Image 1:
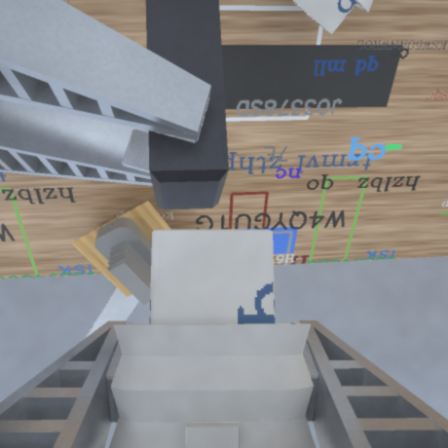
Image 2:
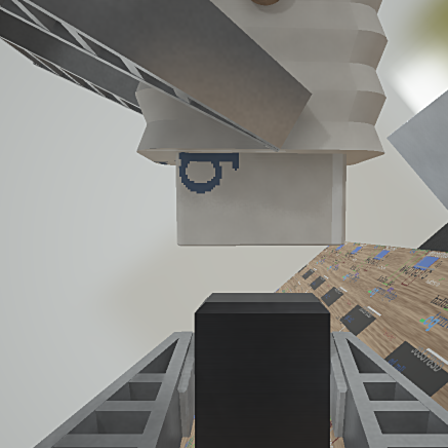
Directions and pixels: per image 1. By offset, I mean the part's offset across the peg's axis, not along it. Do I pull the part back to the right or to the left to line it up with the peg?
left
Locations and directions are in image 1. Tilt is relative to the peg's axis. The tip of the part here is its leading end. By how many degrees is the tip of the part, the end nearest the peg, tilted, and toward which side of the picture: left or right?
3° to the right
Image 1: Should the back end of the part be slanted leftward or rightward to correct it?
It should be slanted rightward.
